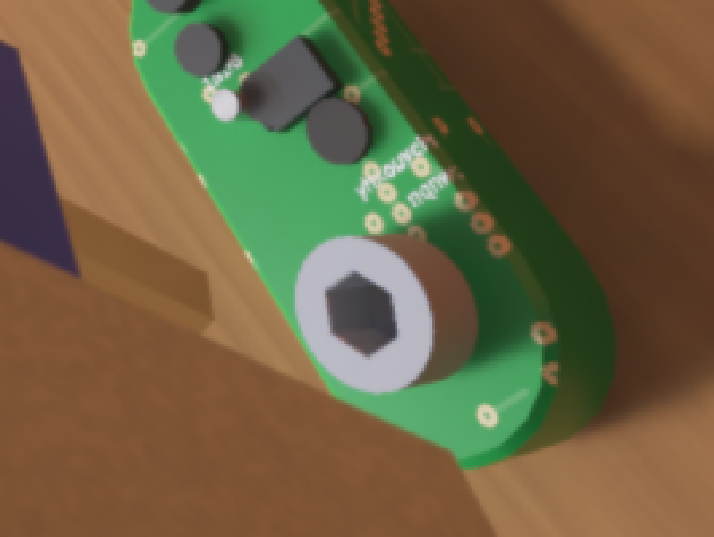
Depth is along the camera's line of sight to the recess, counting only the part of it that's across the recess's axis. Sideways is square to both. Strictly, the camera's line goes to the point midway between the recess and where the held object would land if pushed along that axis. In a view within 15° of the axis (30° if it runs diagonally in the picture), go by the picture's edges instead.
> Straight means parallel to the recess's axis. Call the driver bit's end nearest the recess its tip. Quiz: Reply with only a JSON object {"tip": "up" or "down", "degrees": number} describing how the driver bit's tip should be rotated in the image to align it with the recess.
{"tip": "up", "degrees": 18}
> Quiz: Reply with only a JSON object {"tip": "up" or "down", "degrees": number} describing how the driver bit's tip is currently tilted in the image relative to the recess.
{"tip": "down", "degrees": 18}
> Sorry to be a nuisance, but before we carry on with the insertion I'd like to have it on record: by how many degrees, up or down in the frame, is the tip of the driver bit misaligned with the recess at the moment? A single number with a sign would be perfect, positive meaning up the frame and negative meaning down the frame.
-18°
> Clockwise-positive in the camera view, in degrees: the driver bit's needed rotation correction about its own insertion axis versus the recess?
12°
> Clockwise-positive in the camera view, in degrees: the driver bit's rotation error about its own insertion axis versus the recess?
-12°
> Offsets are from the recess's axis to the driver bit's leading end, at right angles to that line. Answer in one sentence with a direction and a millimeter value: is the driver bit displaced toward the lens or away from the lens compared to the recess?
It is displaced 10 mm toward the lens.
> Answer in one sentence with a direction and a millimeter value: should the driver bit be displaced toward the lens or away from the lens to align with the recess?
It should be displaced 10 mm away from the lens.
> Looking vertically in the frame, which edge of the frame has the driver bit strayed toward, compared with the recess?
The top edge
